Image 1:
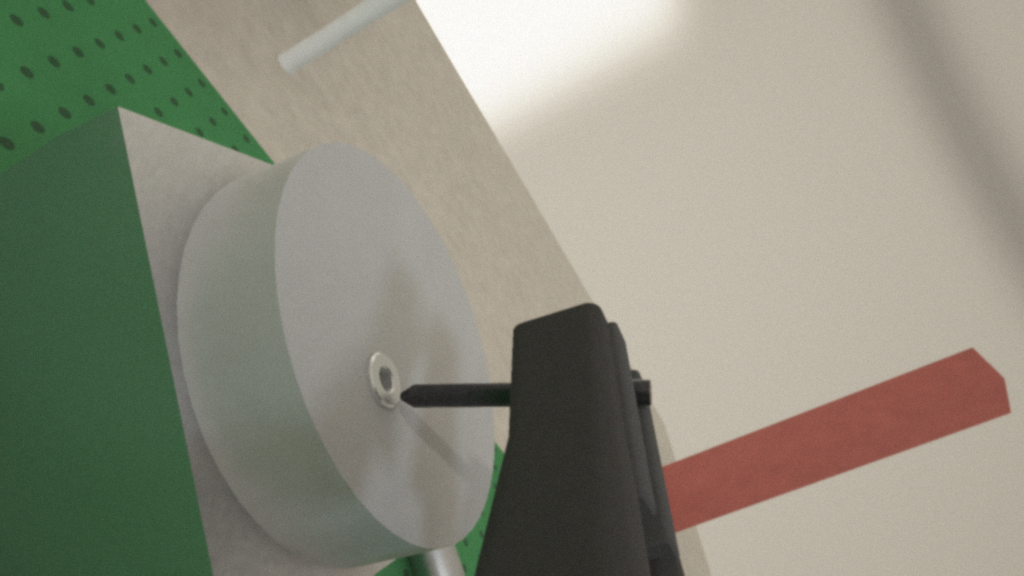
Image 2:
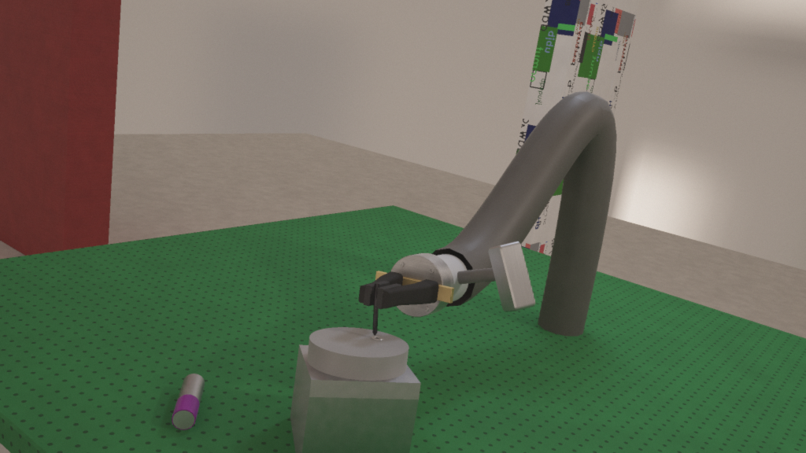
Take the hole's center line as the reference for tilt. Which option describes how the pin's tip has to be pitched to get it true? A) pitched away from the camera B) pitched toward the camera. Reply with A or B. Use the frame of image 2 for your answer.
A

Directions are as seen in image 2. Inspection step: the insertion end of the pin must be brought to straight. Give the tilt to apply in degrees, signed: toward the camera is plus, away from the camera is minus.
-13°

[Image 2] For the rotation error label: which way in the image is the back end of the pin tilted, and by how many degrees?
Left, 4°

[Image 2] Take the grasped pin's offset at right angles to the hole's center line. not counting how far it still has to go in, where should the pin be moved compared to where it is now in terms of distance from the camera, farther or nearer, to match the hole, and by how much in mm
nearer, 3 mm

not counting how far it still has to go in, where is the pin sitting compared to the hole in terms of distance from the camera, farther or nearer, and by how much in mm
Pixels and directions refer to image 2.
farther, 3 mm

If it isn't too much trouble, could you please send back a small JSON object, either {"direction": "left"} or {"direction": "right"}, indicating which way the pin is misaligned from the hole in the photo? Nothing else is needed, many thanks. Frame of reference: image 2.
{"direction": "left"}

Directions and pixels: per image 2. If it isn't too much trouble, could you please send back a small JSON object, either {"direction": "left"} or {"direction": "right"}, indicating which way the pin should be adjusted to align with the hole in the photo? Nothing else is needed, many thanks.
{"direction": "right"}
